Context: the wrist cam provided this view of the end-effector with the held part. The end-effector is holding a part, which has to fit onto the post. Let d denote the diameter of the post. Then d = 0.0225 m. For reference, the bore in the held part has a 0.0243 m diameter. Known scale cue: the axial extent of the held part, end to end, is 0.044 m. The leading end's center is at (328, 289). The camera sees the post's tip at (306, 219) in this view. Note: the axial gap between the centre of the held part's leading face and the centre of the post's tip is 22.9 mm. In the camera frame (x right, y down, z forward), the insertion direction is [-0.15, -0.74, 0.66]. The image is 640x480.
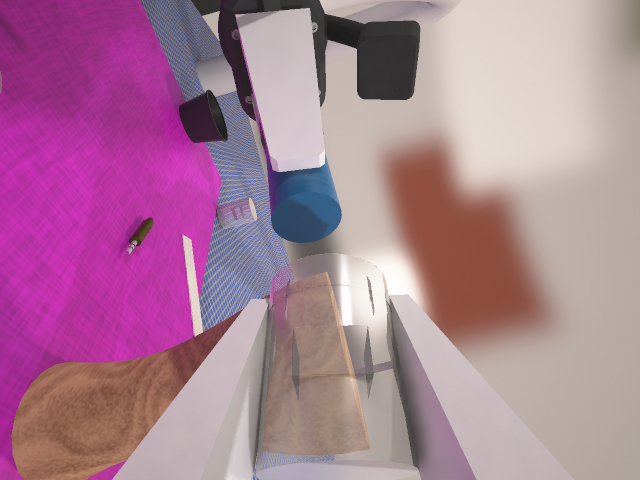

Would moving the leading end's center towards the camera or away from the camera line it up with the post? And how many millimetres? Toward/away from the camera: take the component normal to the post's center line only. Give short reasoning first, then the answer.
Leading end at (328, 289), post at (306, 219)
Gap along the axis ≈ 22.9 mm
Pushed straight on, it lands at (317, 231)
Its miss has a component of 14.1 px away from the camera
Scale that way ≈ 2.14 px/mm
Offset = 14.1 / 2.14 = 6.6 mm
So: Towards, 6.6 mm
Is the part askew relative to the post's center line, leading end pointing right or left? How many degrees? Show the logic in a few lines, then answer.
Leading end at (328, 289)
30 mm back along its center line: (333, 399)
If it were straight, that would be at (350, 398)
The difference has a component of 16.7 px left
At about 4.36 px/mm, that's 16.7 / 4.36 = 3.8 mm
Its tail end leans asin(3.8 / 30) = 7° that way, so its leading end points right
So: Right, 7 degrees
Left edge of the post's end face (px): (272, 225)
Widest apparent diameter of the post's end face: 71 px
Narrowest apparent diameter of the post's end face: 50 px
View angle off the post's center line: 45 degrees
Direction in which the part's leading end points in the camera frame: [-0.02, -0.75, 0.66]
